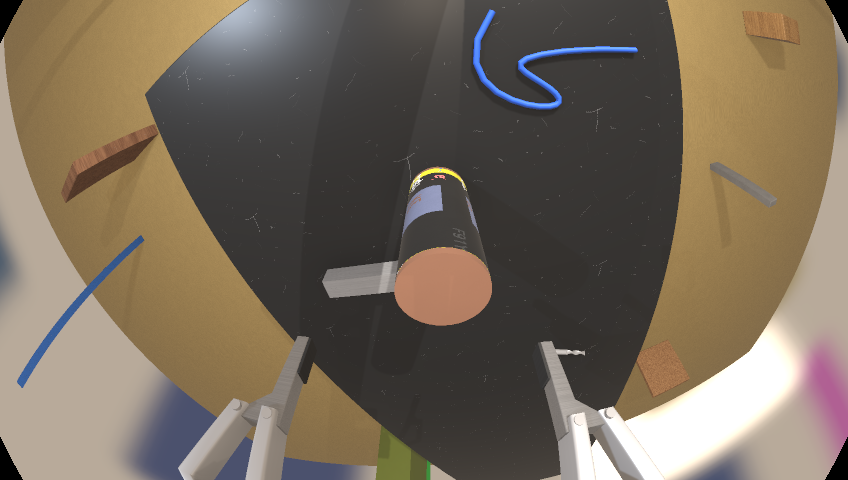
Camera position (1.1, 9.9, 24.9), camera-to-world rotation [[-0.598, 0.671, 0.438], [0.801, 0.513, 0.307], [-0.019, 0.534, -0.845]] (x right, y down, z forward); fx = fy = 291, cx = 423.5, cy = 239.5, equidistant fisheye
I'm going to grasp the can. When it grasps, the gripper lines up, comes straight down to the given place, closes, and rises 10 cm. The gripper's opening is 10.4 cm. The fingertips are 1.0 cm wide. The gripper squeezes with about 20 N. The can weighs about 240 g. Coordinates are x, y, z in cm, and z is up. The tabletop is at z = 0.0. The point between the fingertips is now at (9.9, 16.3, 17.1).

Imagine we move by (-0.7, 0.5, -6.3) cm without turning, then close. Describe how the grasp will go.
It's held firmly, and lifts cleanly.

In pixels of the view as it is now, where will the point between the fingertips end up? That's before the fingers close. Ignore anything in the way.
(439, 264)

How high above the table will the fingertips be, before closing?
10.8 cm

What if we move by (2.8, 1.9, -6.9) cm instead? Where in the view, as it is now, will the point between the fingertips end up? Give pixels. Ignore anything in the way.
(423, 299)

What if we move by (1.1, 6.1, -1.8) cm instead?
(493, 369)

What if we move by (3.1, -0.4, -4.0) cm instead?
(390, 319)

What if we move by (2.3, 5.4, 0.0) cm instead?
(474, 399)

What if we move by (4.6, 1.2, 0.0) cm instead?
(393, 394)

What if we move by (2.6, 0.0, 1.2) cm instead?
(391, 393)

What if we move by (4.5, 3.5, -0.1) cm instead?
(426, 403)

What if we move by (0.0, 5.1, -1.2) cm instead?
(497, 364)
